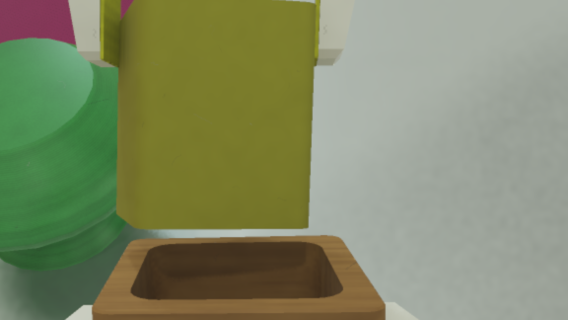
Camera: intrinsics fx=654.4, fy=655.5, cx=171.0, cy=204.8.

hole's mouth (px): (234,266)
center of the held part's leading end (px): (205,219)
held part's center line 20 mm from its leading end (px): (207,117)
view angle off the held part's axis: 84°
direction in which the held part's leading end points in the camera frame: [-0.02, 1.00, 0.08]
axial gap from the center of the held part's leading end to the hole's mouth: 8.1 mm
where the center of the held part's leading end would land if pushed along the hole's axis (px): (206,259)

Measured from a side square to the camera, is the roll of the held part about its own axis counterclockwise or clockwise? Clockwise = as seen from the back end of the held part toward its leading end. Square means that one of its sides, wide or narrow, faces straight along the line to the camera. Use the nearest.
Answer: counterclockwise

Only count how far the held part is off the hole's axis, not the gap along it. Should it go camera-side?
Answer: Yes.

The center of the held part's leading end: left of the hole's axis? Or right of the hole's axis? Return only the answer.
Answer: left

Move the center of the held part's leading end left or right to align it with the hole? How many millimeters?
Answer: 5.5 mm right

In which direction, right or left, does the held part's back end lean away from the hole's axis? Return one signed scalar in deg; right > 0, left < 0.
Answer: 3

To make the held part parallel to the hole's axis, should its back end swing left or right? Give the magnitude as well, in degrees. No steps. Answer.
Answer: 3° left

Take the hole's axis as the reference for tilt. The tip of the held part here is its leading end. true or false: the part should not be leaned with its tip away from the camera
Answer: false

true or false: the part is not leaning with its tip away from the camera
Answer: true

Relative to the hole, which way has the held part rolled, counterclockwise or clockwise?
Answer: counterclockwise

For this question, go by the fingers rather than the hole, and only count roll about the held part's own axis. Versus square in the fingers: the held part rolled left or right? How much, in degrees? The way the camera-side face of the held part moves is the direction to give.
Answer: 22° right
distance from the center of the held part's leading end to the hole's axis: 7.8 mm
